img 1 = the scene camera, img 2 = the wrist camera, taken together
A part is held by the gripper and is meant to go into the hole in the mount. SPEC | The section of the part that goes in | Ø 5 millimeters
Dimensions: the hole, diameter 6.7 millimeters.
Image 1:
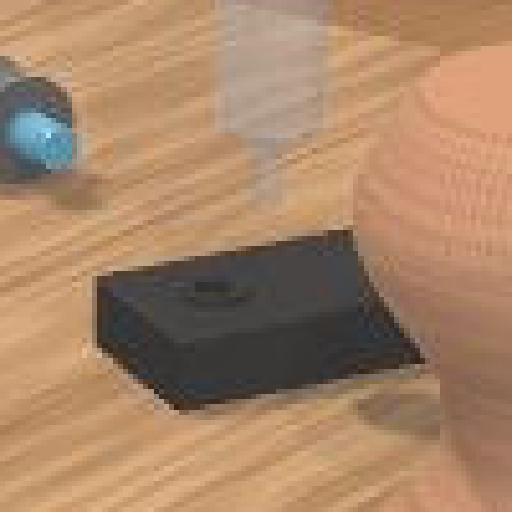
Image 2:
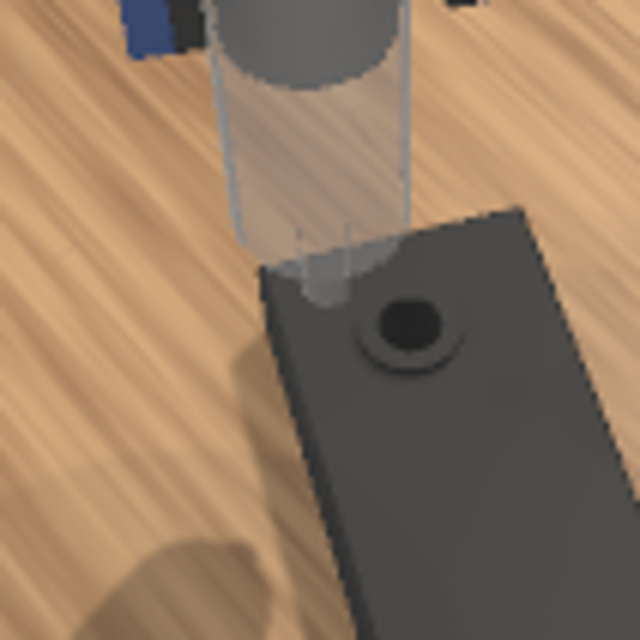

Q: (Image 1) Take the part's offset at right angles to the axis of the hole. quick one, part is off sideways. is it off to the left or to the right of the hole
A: to the right
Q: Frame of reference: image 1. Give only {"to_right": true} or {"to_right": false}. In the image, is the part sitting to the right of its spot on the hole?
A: {"to_right": true}
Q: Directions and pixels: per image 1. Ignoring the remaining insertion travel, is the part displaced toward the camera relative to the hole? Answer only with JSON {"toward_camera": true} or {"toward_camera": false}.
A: {"toward_camera": true}
